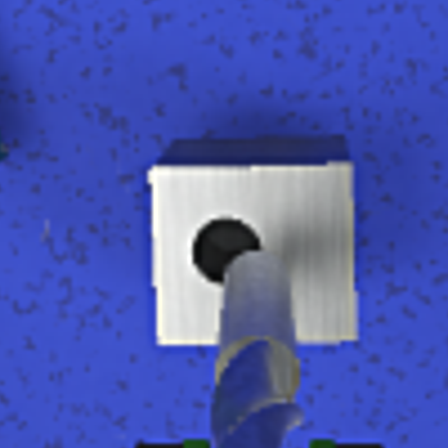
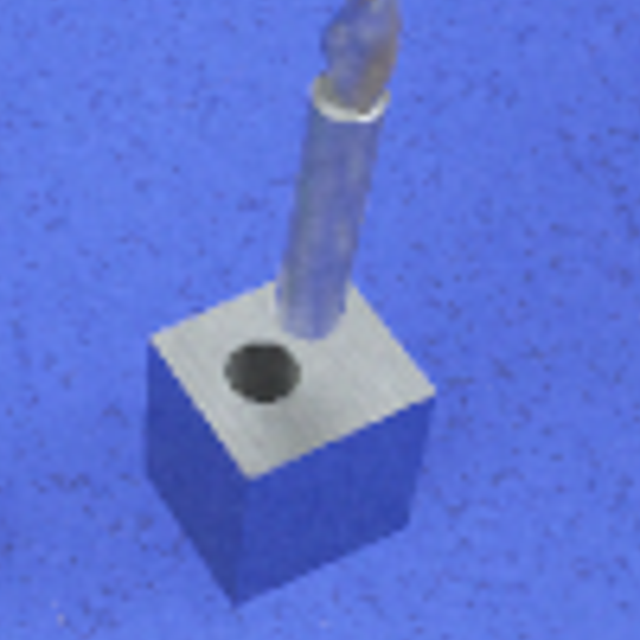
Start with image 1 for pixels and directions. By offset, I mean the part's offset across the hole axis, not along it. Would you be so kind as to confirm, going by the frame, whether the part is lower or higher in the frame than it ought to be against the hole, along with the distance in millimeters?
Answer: Lower, 2 mm
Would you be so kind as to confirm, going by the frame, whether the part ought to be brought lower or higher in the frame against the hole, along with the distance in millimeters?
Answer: Higher, 2 mm
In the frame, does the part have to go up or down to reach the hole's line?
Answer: It has to go up in the frame.
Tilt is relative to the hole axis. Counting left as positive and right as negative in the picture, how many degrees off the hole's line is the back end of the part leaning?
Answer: -2°
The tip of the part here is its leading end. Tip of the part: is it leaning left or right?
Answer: Left.
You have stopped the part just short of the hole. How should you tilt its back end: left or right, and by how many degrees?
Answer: Left, 2°
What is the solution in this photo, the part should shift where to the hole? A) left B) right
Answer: A
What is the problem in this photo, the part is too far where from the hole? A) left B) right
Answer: B
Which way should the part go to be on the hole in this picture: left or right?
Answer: left
